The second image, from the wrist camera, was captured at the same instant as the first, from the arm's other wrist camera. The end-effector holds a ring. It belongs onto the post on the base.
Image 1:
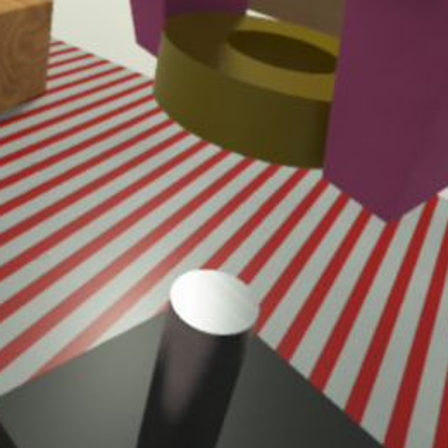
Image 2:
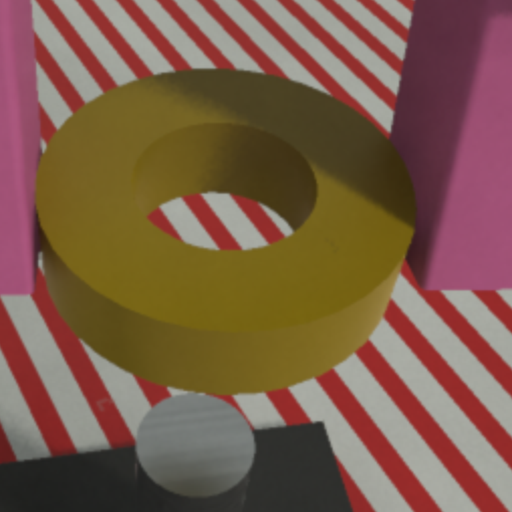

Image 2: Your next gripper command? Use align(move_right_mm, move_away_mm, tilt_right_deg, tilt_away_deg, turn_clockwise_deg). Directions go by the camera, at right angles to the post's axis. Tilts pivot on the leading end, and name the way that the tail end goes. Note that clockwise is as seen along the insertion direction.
align(0.0, 0.0, 0, 0, 0)
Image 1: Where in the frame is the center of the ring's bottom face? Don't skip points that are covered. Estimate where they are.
[267, 109]
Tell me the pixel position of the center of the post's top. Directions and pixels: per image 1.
[215, 300]
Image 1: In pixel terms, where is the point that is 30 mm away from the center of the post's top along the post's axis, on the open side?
[262, 128]
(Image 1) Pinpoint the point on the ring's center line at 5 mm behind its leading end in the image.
[277, 74]
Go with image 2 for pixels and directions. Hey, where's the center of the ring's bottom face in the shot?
[216, 251]
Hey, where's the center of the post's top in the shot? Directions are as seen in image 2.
[195, 442]
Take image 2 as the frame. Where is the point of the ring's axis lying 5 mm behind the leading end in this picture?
[221, 210]
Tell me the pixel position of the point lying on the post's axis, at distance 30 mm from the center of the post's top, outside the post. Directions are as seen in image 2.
[214, 273]
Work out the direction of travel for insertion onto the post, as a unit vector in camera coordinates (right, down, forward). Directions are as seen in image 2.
[-0.01, 0.63, 0.78]
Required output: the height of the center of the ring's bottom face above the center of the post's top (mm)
32.8 mm
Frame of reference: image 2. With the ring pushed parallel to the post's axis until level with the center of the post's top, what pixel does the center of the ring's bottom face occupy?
[195, 442]
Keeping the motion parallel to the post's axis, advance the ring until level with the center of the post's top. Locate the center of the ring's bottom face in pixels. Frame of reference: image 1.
[215, 300]
